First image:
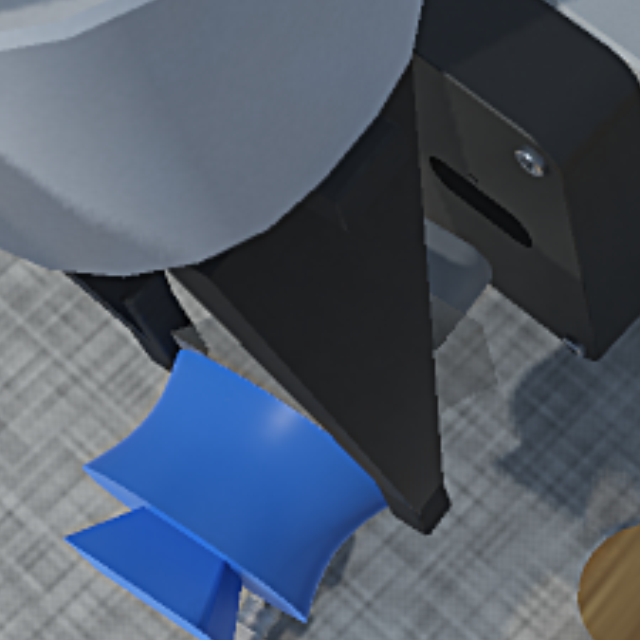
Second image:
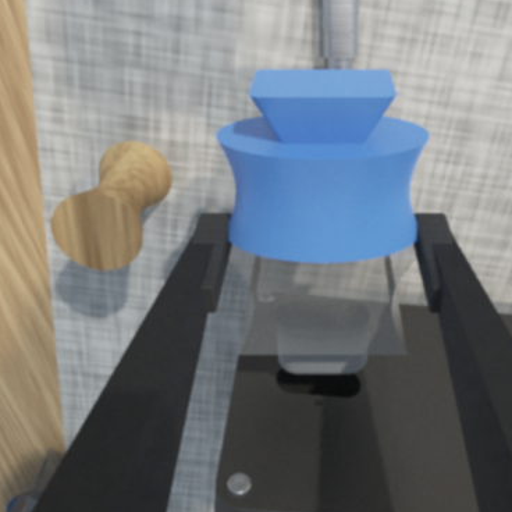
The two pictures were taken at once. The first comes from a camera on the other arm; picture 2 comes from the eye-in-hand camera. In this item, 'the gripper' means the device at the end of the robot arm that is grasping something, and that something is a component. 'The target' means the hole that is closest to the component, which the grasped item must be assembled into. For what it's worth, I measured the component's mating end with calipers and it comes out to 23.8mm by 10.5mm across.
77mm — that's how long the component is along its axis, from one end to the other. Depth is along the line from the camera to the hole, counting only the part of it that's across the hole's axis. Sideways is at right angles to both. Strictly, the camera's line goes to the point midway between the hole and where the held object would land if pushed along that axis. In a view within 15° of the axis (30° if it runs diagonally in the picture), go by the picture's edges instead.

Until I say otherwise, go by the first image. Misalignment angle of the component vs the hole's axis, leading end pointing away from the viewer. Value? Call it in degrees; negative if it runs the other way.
5
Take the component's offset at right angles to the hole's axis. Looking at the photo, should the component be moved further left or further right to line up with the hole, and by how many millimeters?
Further right, 1.0 mm
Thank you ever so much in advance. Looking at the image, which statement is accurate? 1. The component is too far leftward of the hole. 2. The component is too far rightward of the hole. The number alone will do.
1
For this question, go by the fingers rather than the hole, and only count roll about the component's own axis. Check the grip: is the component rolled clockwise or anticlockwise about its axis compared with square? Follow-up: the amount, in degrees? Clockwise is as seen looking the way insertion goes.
0°
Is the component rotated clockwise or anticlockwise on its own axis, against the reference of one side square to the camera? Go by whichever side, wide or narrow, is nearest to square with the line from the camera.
anticlockwise
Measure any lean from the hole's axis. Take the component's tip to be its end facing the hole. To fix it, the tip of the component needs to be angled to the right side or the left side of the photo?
It needs to be angled to the right side.
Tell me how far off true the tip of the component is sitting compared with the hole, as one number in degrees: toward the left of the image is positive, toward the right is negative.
5°
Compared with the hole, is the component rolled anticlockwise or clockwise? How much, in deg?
0°
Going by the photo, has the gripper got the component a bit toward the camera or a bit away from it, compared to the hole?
A bit toward the camera, 2.2 mm.
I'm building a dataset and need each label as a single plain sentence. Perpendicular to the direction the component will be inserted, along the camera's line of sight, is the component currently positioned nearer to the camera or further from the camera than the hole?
It is positioned nearer to the camera.
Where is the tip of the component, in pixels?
[437, 237]
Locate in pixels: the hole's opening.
[480, 202]
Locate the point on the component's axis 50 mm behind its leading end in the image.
[255, 466]
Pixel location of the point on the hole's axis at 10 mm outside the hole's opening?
[441, 242]
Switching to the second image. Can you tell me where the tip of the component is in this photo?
[322, 359]
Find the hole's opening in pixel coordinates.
[318, 380]
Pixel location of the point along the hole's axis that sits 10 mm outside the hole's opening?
[322, 354]
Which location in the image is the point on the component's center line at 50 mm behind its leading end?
[322, 198]
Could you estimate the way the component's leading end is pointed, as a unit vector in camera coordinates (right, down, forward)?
[0.00, 0.86, 0.51]
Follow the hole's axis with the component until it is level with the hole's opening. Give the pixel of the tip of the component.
[318, 387]
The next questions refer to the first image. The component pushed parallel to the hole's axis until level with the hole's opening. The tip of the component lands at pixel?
[478, 195]
